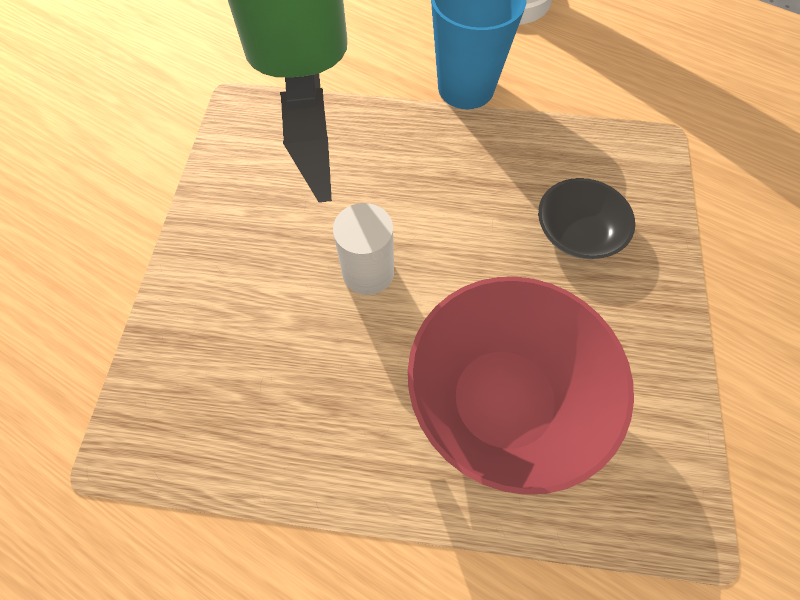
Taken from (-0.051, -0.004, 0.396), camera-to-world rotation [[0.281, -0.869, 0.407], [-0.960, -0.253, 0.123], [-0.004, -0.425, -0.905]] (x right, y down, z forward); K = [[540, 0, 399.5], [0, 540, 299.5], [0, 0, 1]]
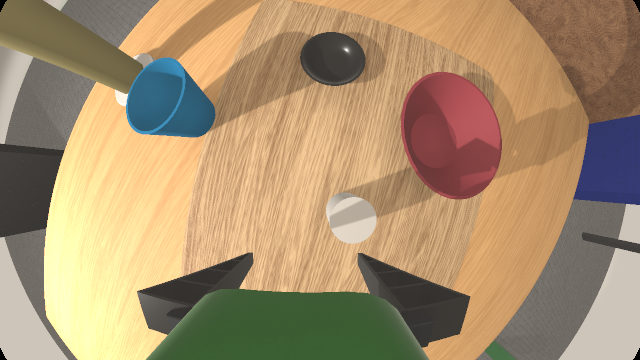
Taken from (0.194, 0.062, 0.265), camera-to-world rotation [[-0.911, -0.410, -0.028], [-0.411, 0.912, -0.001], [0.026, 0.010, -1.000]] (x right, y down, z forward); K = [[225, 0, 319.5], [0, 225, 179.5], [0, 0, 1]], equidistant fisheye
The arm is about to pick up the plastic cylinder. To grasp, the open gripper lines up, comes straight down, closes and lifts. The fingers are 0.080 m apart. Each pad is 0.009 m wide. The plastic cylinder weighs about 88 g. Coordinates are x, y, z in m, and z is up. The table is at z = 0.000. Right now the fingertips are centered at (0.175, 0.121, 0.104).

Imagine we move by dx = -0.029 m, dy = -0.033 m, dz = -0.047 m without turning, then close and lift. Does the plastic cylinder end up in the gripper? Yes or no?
Yes

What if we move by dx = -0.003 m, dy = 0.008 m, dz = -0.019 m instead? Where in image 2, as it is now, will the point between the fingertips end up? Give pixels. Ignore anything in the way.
(305, 261)

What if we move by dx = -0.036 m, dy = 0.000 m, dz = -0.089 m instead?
(336, 243)
